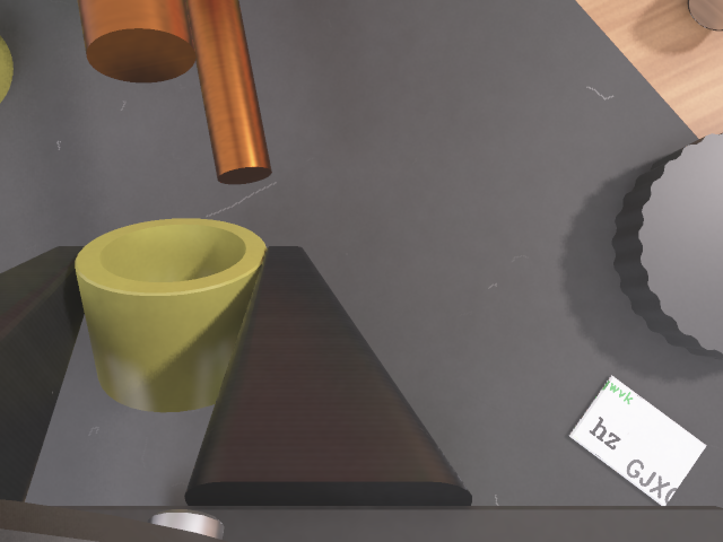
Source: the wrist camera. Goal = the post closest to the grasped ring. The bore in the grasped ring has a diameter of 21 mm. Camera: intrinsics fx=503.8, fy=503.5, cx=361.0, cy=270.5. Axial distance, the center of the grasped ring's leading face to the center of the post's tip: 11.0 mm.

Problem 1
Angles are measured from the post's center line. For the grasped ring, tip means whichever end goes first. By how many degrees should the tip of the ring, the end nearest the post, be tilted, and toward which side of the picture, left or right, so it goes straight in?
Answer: 5.9° to the left

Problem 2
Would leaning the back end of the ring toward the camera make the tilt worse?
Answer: No

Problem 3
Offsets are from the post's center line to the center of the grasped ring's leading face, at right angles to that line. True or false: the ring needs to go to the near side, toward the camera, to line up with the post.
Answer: False

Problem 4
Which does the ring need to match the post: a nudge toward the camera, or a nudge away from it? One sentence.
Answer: It needs a nudge away from the camera.

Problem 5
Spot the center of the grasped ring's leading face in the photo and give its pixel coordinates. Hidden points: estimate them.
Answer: [175, 249]

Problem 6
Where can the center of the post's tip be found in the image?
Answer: [245, 176]

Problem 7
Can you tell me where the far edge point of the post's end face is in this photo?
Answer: [244, 183]

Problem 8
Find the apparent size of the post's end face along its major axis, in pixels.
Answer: 55

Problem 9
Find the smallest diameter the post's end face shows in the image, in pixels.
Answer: 16

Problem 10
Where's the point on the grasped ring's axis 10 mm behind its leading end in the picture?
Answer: [181, 306]

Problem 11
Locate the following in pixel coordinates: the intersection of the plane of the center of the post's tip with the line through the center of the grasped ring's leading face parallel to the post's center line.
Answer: [163, 180]

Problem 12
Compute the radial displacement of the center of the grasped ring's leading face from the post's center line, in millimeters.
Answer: 13
